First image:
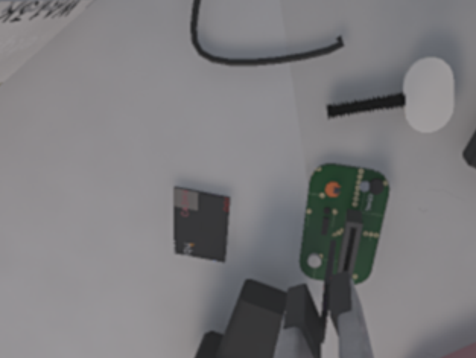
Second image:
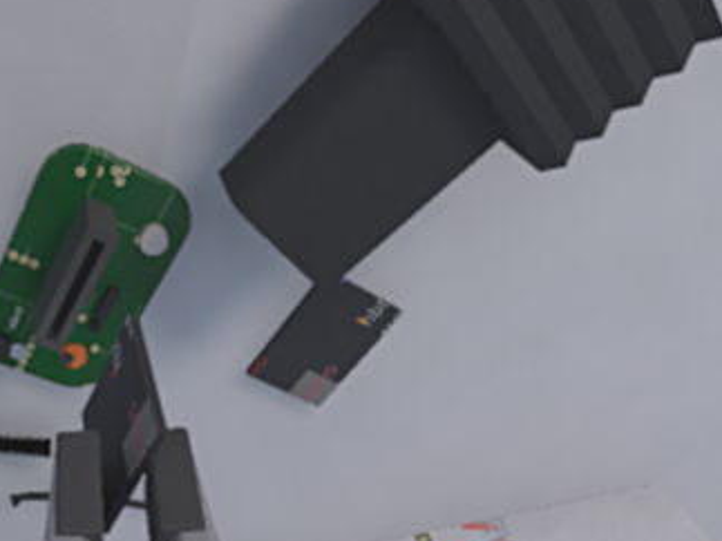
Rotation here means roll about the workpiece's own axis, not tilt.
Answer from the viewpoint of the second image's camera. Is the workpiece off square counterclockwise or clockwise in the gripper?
clockwise
